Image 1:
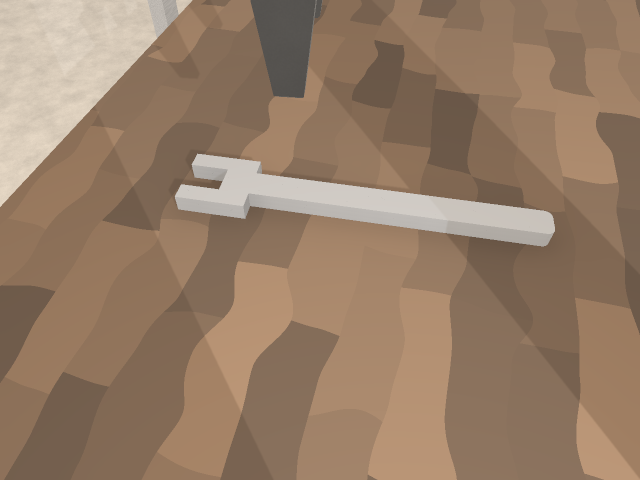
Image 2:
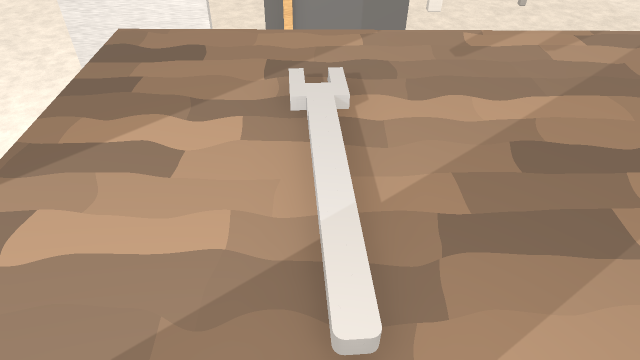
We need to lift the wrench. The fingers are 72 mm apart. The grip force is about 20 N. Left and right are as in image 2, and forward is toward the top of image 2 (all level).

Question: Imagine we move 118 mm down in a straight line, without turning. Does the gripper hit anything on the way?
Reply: Yes.
